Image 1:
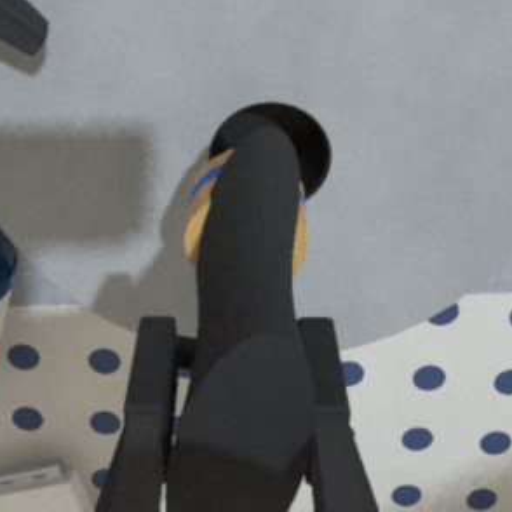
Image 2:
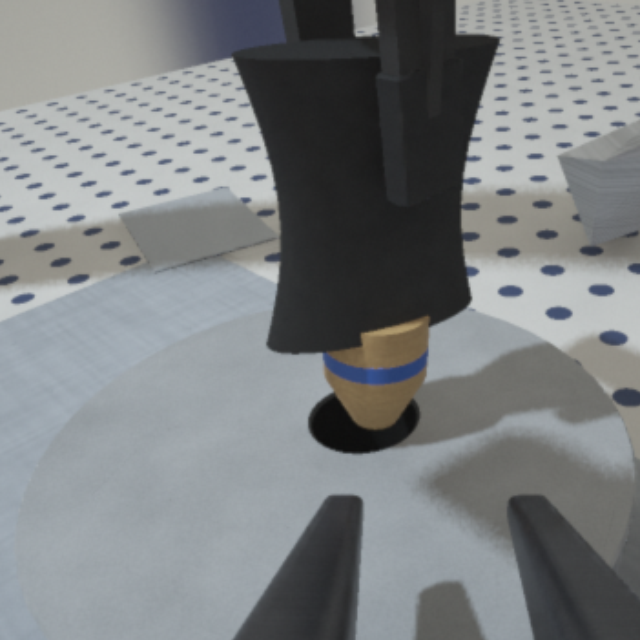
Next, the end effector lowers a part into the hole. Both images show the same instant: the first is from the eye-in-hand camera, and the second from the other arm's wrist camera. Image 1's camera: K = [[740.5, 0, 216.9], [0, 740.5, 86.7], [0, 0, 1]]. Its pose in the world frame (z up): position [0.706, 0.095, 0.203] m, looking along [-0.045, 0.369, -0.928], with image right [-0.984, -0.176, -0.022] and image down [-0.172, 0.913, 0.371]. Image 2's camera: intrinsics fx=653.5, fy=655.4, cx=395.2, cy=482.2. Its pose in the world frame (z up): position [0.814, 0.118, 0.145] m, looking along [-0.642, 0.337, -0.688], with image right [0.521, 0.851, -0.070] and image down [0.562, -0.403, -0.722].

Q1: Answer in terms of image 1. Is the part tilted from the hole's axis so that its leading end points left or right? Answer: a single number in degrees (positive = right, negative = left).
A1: 3
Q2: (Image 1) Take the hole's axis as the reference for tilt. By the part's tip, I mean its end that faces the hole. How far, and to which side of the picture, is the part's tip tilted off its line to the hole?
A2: 3° to the right
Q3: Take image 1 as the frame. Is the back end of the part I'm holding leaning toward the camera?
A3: No.
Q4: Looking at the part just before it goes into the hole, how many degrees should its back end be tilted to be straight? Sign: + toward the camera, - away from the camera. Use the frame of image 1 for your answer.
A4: +5°
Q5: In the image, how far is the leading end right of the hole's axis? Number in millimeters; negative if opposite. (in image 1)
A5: -5.4
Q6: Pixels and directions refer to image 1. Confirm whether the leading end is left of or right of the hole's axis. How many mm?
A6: Left, 5.4 mm
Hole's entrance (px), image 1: (269, 158)
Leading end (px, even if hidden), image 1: (249, 164)
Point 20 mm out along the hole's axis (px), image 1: (273, 198)
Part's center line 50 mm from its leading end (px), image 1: (243, 305)
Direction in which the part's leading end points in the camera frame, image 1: [0.06, -0.45, 0.89]
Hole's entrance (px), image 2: (363, 416)
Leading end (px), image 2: (375, 415)
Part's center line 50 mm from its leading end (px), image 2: (375, 231)
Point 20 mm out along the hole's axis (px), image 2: (355, 355)
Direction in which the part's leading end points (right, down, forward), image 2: [-0.02, 0.75, 0.67]
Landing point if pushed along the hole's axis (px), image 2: (376, 425)
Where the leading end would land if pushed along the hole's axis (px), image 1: (249, 158)
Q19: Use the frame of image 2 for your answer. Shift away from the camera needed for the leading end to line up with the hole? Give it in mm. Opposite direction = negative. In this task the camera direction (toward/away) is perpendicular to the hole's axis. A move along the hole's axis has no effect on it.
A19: 4.4
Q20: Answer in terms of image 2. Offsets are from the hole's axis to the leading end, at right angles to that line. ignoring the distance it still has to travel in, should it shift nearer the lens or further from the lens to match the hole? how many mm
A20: further from the lens, 4.4 mm
